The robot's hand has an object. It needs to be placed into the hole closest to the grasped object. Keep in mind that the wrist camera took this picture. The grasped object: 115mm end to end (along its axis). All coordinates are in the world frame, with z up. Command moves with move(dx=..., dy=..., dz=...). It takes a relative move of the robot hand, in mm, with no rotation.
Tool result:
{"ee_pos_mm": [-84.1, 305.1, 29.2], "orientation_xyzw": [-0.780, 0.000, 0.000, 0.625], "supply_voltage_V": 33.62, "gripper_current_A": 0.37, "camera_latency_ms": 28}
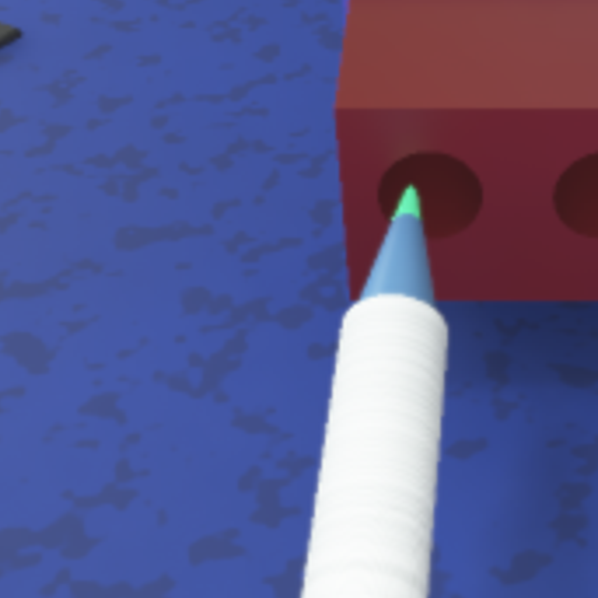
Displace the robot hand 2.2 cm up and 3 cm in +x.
move(dx=30.0, dy=0.0, dz=22.0)
